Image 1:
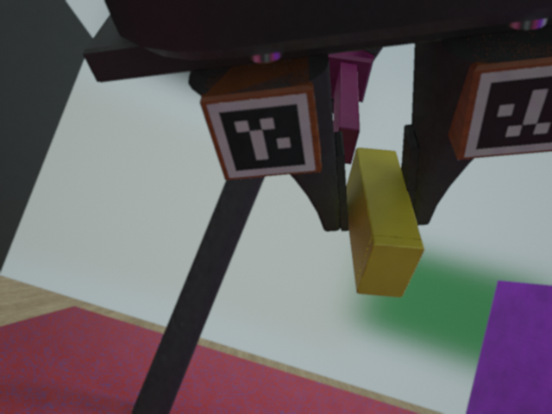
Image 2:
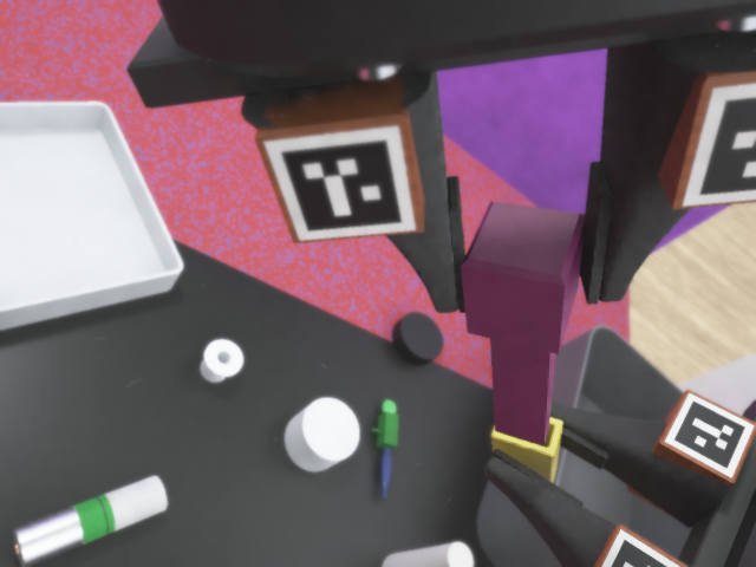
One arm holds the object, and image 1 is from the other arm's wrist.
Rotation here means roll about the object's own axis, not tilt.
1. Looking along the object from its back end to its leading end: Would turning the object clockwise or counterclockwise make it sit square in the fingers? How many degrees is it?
Counterclockwise, 20.8°

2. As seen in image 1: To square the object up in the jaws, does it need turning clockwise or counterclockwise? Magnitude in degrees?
Clockwise, 20.8°

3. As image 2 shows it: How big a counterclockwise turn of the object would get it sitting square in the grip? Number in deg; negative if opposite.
20.8
